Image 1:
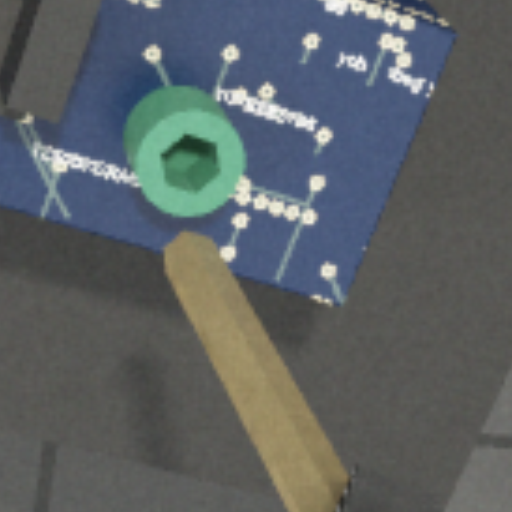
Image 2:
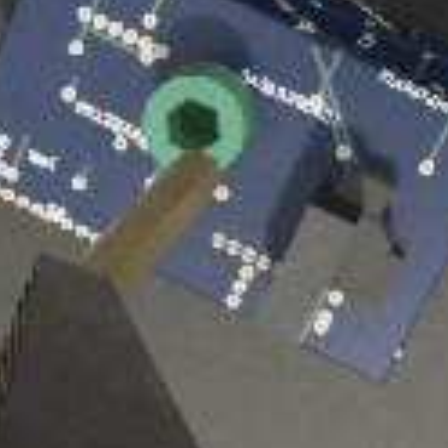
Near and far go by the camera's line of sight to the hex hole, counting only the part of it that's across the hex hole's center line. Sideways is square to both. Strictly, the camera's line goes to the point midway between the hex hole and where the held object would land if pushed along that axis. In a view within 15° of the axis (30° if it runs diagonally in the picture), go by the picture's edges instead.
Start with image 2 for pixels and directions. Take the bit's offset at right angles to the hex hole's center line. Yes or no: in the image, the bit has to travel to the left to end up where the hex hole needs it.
Yes
